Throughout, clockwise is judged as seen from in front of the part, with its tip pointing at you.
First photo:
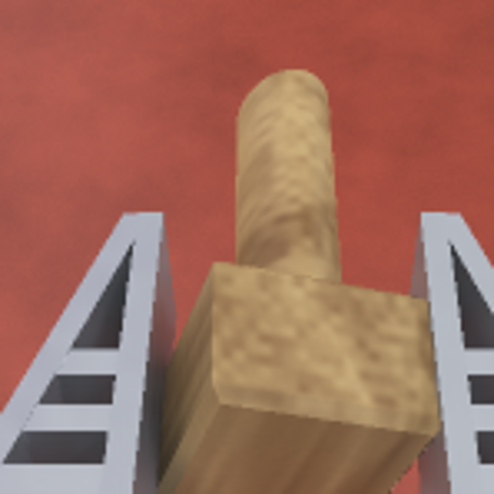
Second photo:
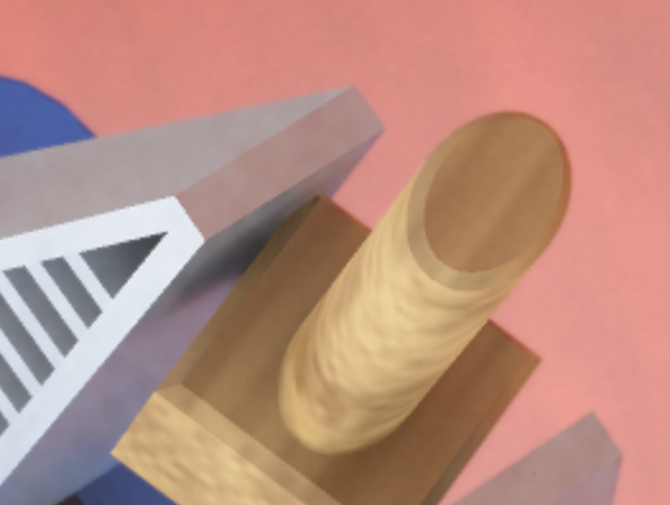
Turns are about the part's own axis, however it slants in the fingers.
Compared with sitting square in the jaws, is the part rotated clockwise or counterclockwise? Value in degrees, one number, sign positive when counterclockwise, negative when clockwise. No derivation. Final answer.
18
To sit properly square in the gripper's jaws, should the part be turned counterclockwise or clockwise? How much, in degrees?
Clockwise, 18 degrees
